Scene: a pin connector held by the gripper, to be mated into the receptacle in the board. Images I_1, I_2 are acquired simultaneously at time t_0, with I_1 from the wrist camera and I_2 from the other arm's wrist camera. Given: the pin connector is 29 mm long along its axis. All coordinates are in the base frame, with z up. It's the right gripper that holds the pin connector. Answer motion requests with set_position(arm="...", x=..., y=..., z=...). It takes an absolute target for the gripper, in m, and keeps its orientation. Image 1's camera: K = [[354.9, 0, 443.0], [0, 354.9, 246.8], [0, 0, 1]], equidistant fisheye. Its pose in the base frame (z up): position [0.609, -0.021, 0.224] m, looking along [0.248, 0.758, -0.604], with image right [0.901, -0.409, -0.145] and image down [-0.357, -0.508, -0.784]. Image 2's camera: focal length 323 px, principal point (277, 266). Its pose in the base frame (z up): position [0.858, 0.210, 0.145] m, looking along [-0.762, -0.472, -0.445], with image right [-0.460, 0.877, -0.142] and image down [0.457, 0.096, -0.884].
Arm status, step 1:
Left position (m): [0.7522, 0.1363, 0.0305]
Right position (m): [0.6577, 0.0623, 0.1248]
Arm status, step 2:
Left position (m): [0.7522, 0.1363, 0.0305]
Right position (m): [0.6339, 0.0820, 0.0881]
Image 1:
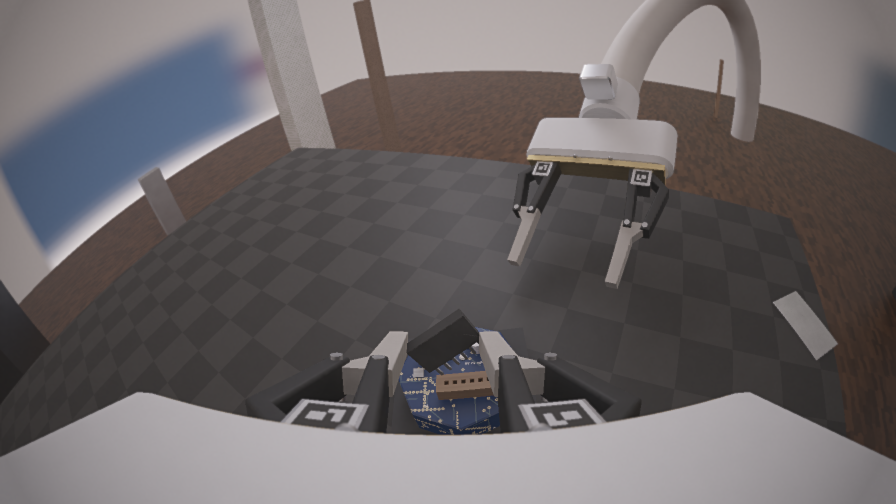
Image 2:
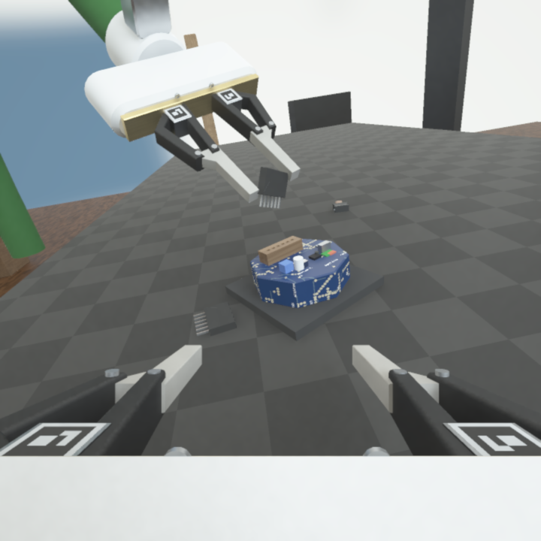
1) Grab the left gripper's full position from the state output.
[0.7522, 0.1363, 0.0305]
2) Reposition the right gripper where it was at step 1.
set_position(arm="right", x=0.6577, y=0.0623, z=0.1248)
